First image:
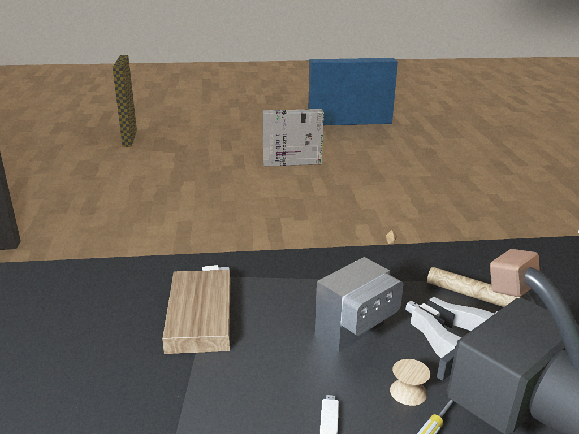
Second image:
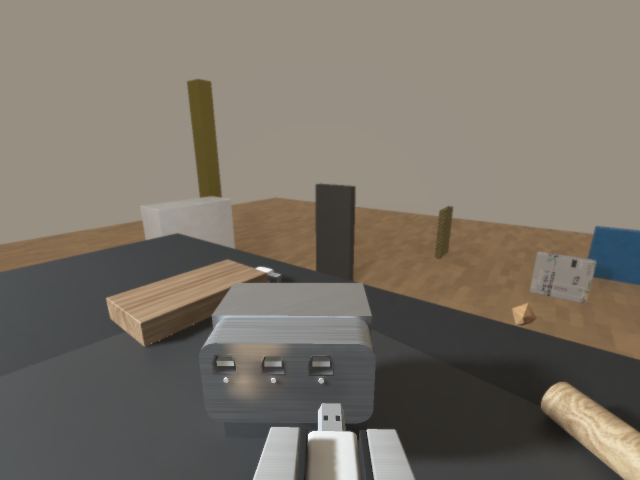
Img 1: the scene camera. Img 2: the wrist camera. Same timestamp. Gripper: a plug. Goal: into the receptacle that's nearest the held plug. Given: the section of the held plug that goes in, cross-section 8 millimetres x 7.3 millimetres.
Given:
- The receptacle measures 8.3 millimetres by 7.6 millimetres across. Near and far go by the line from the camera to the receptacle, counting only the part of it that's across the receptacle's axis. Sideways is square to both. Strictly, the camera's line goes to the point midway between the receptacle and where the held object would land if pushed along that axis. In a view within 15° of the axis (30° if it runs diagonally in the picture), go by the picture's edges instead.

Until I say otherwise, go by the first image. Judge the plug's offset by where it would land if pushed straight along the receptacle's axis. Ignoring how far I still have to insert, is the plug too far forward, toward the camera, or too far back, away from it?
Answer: It's too far back.

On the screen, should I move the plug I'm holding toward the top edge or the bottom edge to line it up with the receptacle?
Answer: bottom
